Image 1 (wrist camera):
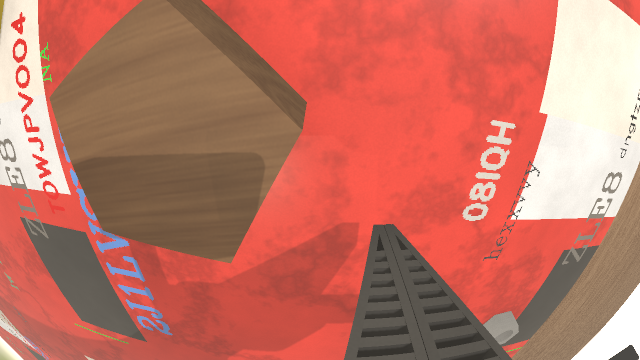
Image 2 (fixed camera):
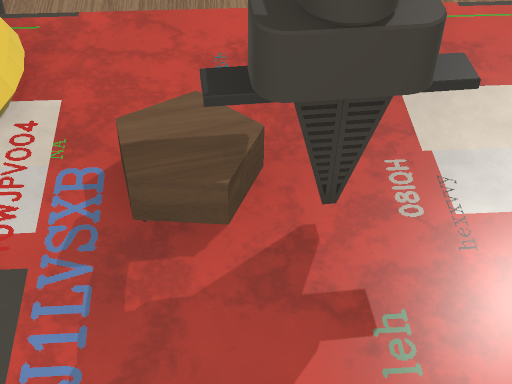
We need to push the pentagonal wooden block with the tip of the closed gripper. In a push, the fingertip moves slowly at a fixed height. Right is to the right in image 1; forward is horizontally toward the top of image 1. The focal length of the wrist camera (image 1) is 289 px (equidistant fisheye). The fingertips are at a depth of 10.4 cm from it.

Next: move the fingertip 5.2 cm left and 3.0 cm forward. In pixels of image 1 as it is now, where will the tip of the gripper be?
[228, 164]

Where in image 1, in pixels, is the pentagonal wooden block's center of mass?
[171, 135]

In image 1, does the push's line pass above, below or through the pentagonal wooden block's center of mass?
Through it

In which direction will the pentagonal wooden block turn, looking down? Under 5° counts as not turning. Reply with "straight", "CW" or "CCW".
straight
